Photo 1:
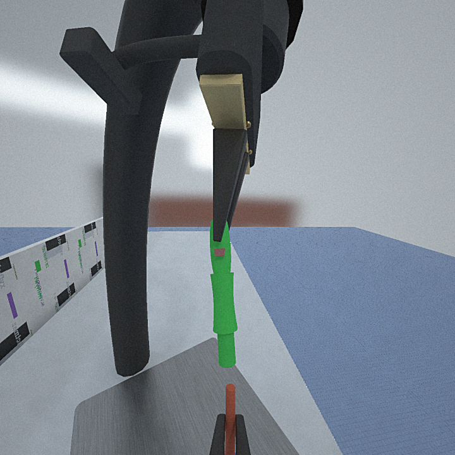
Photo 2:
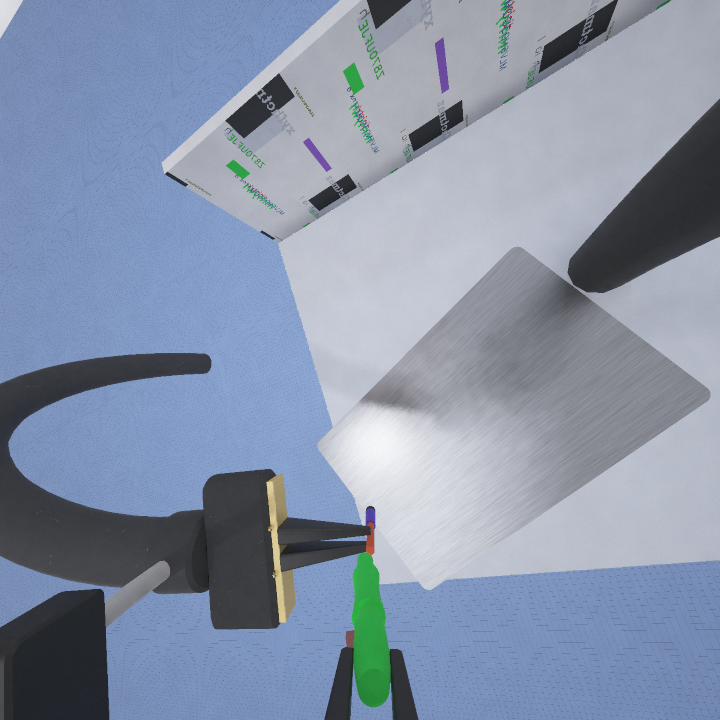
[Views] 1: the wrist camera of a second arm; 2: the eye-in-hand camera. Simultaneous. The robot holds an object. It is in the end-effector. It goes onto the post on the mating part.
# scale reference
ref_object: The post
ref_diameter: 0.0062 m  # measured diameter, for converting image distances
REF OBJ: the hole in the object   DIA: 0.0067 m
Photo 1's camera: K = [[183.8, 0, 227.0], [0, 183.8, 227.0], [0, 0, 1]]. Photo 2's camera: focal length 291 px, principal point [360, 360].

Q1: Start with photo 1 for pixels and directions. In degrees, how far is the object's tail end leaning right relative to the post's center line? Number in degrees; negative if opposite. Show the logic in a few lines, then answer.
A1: Leading end at [227, 363]
50 mm back along its center line: [222, 281]
If it were straight, that would be at [228, 281]
The difference has a component of 5.8 px left
At about 1.49 px/mm, that's 5.8 / 1.49 = 3.9 mm
Its tail end leans asin(3.9 / 50) = 4° that way, so its leading end points right
Final answer: -4
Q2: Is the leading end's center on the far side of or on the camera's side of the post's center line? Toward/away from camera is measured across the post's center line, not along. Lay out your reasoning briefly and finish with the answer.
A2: Photo 1: leading end at [227, 363], post at [230, 386]
Photo 2: leading end at [365, 561], post at [370, 551]
Let g be the gap along the axis, d the offset away from photo 1's camera, and s the offset to the right in photo 1
s ≈ -2.1 mm
In photo 1 it looks 11.1 mm out along the axis: 0.83 g + 0.56 d = 11.1
In photo 2 it looks -3.5 mm across the axis (right is positive): 0.99 d + 0.15 s = -3.5
Solving: g = 15.5 mm, d = -3.2 mm
Final answer: camera's side
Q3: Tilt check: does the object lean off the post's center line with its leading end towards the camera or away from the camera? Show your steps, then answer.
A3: If it were straight, the object would be seen about 60° from end-on
It's seen about 64° from end-on
Its tail end leans 64 - 60 = 4° away from the camera, so its leading end points towards the camera
Final answer: towards
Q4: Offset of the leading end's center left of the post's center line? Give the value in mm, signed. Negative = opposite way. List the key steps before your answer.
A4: Leading end at [227, 363], post at [230, 386]
Gap along the axis ≈ 15.7 mm
Pushed straight on, it lands at [227, 390]
Its miss has a component of 3.4 px left
Scale that way ≈ 1.59 px/mm
Offset = 3.4 / 1.59 = 2.1 mm
Final answer: +2.1
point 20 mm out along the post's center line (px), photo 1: [230, 353]
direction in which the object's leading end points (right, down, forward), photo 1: [0.07, 0.98, -0.18]
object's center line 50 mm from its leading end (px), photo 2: [368, 610]
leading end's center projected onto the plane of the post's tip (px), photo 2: [365, 548]
